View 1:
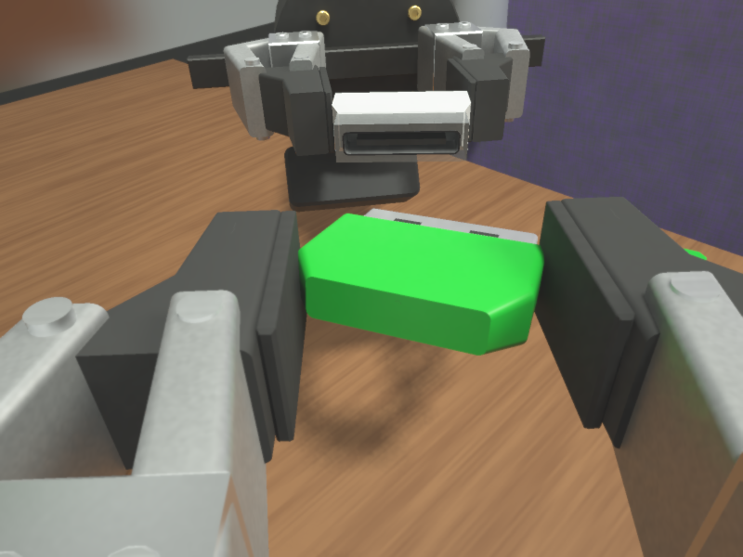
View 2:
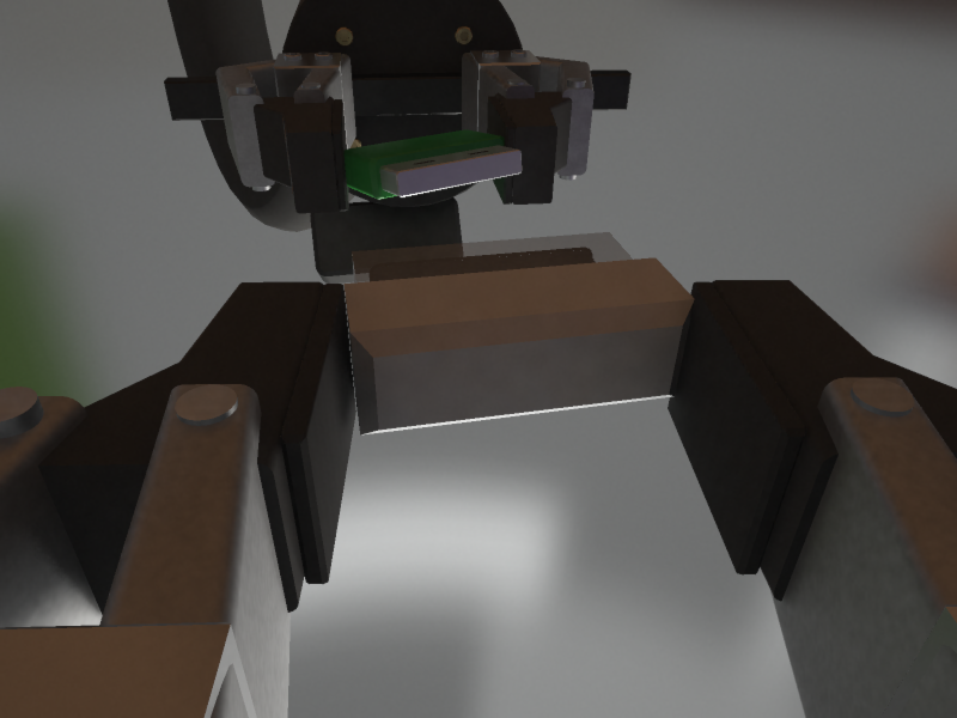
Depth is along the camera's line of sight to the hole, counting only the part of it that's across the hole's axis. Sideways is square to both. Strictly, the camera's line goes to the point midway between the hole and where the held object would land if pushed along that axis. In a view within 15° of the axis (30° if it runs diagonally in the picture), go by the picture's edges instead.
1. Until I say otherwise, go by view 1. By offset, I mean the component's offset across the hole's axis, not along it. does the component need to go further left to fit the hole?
yes

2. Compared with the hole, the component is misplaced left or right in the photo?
Right

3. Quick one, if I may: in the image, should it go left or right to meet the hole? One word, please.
left

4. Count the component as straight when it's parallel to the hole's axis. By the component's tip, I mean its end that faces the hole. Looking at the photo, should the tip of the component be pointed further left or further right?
It should be pointed further left.

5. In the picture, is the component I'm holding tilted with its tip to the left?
No

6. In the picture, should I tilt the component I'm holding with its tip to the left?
Yes

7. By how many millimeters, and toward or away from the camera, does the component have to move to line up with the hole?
4.8 mm away from the camera.

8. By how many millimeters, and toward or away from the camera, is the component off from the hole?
4.8 mm toward the camera.

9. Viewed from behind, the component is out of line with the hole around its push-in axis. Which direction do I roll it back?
Counterclockwise

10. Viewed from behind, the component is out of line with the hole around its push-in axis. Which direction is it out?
Clockwise

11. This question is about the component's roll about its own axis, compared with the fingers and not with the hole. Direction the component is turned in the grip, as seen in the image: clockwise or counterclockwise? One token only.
clockwise

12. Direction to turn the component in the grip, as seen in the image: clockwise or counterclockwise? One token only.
counterclockwise

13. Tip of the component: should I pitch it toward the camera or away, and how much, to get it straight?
Toward, 11°
